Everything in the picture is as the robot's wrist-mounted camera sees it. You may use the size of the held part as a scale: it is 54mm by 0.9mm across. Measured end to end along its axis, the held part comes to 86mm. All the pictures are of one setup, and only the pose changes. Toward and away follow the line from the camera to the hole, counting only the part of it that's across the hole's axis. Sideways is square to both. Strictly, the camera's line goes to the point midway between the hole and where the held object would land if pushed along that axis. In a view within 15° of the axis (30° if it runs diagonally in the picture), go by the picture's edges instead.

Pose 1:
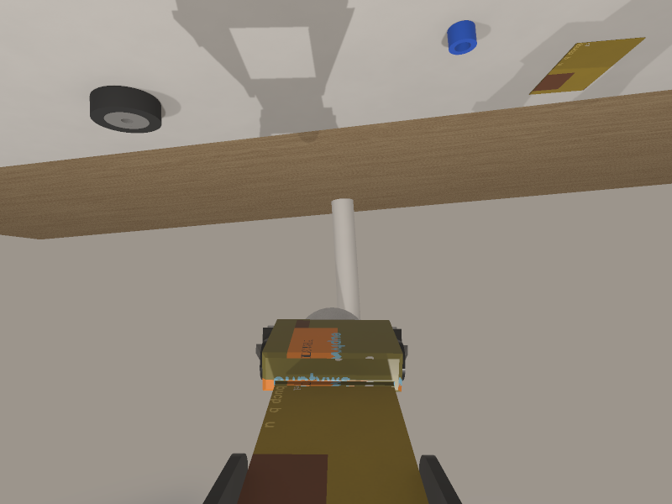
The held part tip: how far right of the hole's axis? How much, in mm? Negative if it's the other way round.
0

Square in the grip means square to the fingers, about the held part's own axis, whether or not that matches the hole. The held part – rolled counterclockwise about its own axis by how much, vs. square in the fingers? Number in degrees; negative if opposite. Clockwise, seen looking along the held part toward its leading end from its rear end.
0.0

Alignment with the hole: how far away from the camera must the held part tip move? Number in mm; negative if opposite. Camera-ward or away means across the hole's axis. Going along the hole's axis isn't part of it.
0

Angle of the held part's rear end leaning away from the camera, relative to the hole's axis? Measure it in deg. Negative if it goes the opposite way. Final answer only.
0.0

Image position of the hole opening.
(334, 383)

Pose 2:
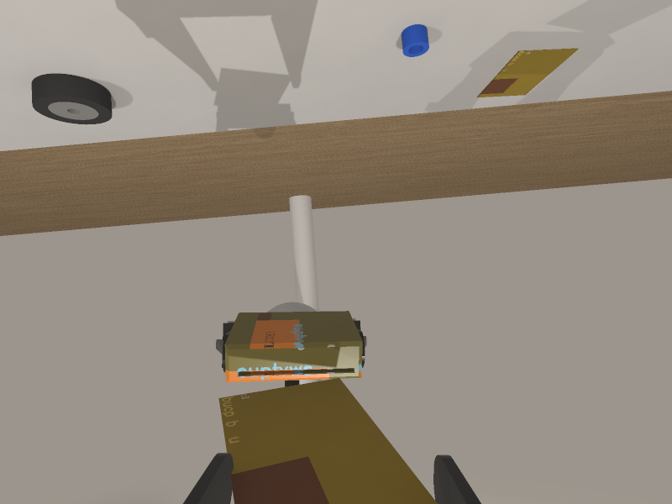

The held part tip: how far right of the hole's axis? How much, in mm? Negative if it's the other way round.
-7

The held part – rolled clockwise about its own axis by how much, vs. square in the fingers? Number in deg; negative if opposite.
0.2

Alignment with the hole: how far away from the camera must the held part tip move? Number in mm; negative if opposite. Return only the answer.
-2

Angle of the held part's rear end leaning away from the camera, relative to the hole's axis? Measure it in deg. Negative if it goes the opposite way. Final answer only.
0.4

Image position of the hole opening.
(297, 372)

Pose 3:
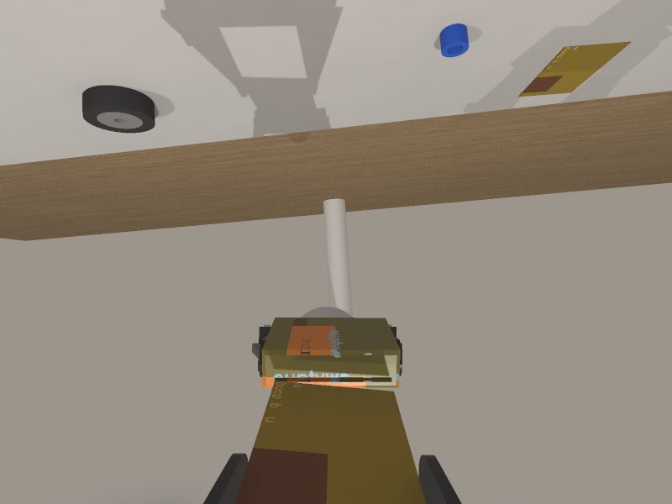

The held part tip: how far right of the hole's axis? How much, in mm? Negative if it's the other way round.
0

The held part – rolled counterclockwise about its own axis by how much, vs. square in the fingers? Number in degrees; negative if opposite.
-4.8

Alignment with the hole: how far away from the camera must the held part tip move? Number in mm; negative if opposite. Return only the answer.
0

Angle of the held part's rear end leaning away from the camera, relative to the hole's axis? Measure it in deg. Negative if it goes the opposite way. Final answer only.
0.0

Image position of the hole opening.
(333, 379)

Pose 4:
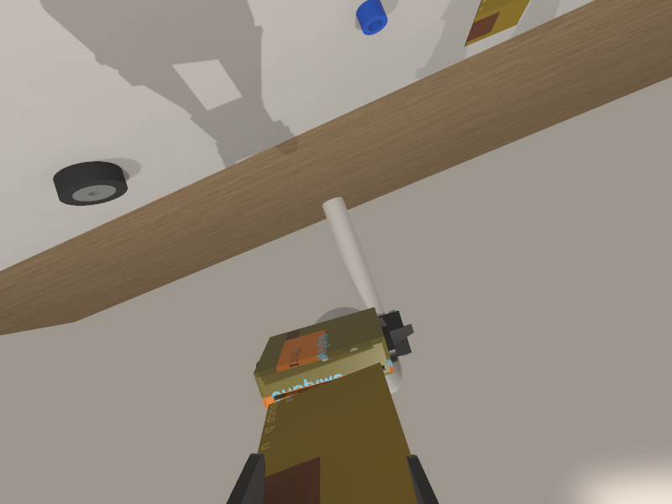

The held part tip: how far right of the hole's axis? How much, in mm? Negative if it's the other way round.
-2

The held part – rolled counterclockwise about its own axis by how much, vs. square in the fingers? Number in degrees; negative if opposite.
21.8

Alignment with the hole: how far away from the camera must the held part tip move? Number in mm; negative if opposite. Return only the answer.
4

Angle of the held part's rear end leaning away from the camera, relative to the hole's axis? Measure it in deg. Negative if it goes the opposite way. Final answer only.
1.3

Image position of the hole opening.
(328, 382)

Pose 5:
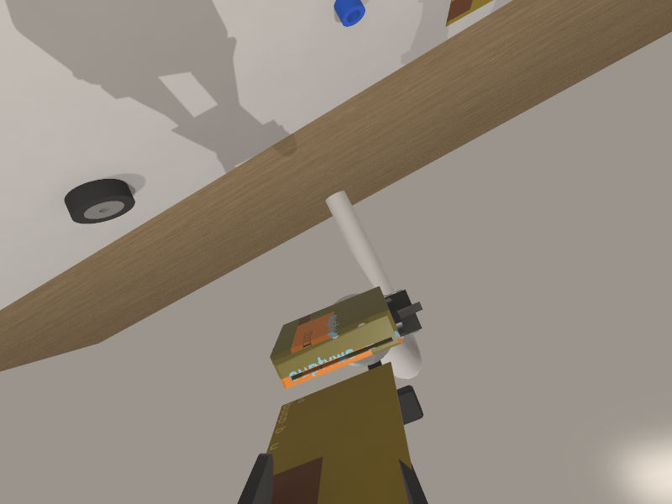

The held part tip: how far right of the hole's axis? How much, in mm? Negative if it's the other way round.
-3

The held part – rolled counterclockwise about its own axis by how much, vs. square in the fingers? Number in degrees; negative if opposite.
25.4

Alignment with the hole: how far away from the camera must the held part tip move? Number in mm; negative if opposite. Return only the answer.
-3

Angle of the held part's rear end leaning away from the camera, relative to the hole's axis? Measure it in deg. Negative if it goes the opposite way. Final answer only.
0.7

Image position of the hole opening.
(341, 358)

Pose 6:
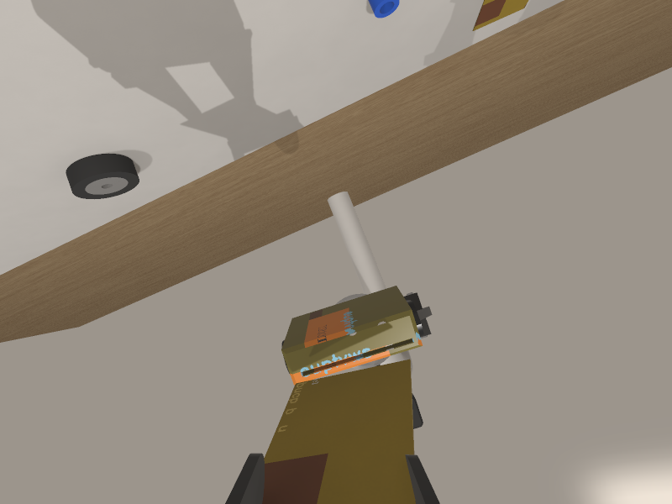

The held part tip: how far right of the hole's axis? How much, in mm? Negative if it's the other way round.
-3

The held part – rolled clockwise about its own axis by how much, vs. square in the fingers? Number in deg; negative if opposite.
-19.7

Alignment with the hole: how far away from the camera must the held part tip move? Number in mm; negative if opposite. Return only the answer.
-2

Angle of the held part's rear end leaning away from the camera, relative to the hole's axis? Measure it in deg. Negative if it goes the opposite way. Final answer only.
7.1

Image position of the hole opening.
(357, 357)

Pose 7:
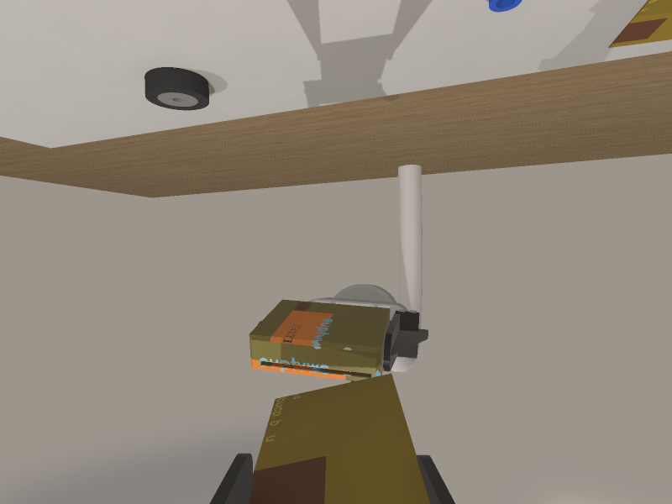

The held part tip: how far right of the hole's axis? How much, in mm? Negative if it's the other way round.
11

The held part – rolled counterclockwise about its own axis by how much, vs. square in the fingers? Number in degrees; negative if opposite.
13.8

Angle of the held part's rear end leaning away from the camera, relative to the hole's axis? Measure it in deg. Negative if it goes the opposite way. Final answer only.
-10.0

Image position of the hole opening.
(314, 369)

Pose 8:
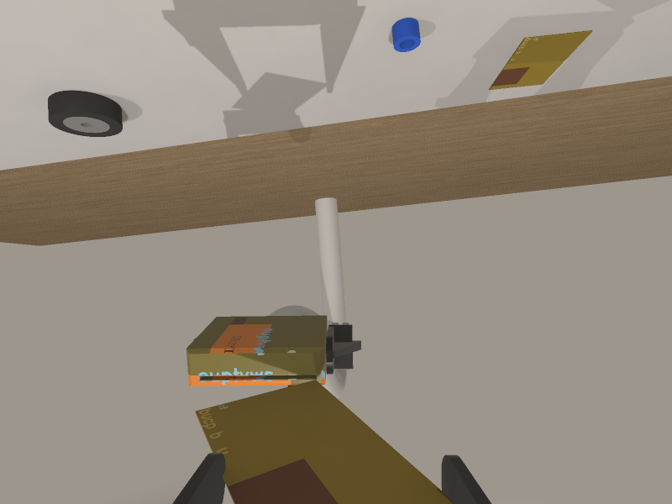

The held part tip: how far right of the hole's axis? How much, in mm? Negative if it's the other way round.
4

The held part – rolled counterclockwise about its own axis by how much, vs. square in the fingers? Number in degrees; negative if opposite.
0.0

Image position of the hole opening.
(258, 377)
